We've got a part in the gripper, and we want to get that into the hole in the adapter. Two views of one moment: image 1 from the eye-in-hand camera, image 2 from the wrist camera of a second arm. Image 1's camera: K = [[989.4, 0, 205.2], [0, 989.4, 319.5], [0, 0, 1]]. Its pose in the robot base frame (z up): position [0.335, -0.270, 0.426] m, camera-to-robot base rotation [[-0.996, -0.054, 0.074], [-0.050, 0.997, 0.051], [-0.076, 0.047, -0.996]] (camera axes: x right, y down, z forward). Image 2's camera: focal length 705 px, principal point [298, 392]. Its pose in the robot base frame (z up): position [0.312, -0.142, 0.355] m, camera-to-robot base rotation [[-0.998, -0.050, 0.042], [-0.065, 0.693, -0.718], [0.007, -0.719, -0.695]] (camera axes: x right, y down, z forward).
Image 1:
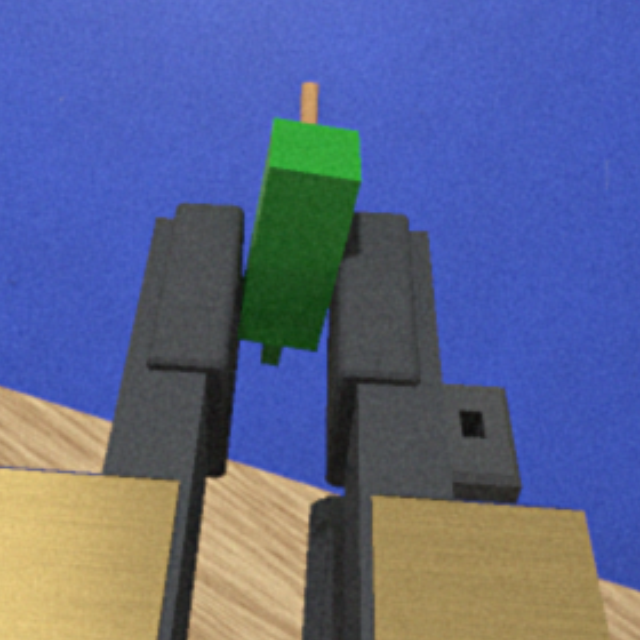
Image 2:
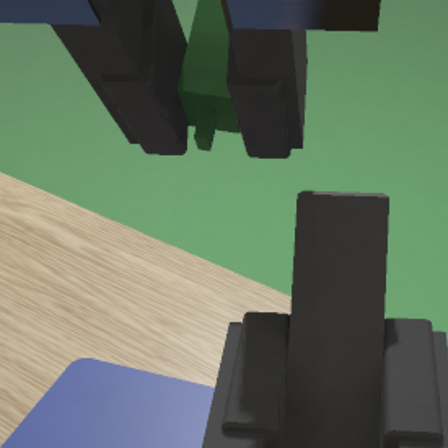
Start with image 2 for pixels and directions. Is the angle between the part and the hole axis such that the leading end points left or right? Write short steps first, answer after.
Leading end at [202, 144]
20 mm back along its center line: [225, 44]
If it were straight, that would be at [209, 38]
The difference has a component of 15.1 px right
At about 5.57 px/mm, that's 15.1 / 5.57 = 2.7 mm
Its rear end leans asin(2.7 / 20) = 8° that way, so its leading end points left
Answer: Left

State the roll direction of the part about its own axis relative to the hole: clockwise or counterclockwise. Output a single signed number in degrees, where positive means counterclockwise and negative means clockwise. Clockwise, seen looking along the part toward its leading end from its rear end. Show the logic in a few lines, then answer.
Across its leading end, its midline runs from [195, 143] to [208, 145]
Matched to the hole, that would run from [195, 143] to [208, 145]
So it's rolled about 0°
Answer: 0

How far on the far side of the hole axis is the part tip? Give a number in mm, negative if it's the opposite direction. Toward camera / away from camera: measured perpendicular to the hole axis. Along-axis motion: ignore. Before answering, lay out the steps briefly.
Image 2: leading end at [202, 144], hole at [353, 211]
Image 1: leading end at [269, 355], hole at [472, 423]
Let g be the gap along the axis, d the offset away from image 2's camera, and s the offset to the right in image 2
s ≈ -27.2 mm
In image 2 it looks 10.6 mm out along the axis: 0.93 g - 0.36 d - 0.04 s = 10.6
In image 1 it looks 1.8 mm out along the axis: 0.69 g + 0.67 d + 0.26 s = 1.8
Solving: g = 11.0 mm, d = 1.9 mm
Answer: 1.9

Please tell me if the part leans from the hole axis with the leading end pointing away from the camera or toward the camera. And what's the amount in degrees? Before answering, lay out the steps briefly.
Leading end at [202, 144]
20 mm back along its center line: [225, 44]
If it were straight, that would be at [209, 38]
The difference has a component of 3.7 px away from the camera
At about 3.36 px/mm, that's 3.7 / 3.36 = 1.1 mm
Its rear end leans asin(1.1 / 20) = 3° that way, so its leading end points toward the camera
Answer: Toward, 3°

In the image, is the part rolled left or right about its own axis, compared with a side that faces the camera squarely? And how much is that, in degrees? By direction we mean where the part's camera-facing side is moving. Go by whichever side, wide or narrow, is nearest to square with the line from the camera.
Unclear from this view: somewhere between 36° left and 4° left. A closer look or another angle would help.
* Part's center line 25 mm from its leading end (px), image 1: [307, 187]
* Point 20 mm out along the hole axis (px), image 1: [501, 311]
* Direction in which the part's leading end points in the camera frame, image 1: [-0.13, 0.77, 0.63]
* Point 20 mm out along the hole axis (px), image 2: [358, 102]
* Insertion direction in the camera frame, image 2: [-0.05, 0.99, -0.11]
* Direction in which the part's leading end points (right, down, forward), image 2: [-0.19, 0.97, -0.17]
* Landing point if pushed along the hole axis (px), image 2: [197, 204]
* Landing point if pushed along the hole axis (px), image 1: [267, 413]

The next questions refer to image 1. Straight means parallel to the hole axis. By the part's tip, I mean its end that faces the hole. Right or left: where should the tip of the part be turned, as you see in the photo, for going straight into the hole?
right
